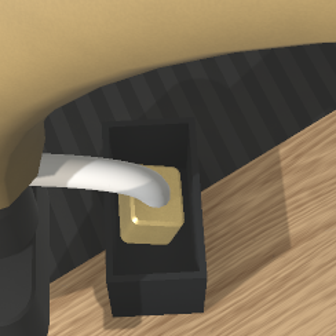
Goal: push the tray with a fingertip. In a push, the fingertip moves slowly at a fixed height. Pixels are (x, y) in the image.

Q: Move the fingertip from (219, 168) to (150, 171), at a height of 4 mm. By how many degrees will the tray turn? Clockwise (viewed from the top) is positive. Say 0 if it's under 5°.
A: -33

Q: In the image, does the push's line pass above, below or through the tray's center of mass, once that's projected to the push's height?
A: Above it

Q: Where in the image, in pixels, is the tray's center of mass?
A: (153, 221)

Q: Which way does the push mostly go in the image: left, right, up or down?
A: left
